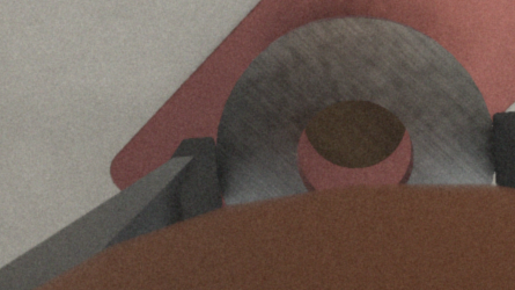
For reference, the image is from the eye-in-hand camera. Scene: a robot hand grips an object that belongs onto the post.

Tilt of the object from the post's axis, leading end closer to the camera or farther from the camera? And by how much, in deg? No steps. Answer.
2° farther
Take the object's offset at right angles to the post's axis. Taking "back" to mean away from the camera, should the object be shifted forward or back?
forward
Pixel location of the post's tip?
(354, 118)
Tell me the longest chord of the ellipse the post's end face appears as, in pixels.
103
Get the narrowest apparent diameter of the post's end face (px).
100
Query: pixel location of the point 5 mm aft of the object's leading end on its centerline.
(354, 156)
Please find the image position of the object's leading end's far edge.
(344, 276)
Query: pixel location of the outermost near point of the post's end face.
(358, 68)
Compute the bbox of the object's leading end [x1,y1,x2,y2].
[220, 15, 488, 276]
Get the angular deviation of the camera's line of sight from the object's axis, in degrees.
15
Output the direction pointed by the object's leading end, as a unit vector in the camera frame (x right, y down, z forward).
[0.02, -0.16, 0.99]
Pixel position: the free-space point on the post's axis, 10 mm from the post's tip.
(353, 130)
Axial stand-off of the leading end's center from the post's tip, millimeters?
Unclear when looking along the axis: about 1 to 19 mm. A look from the side would help.
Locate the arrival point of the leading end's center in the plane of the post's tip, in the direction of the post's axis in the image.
(355, 133)
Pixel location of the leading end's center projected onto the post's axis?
(353, 133)
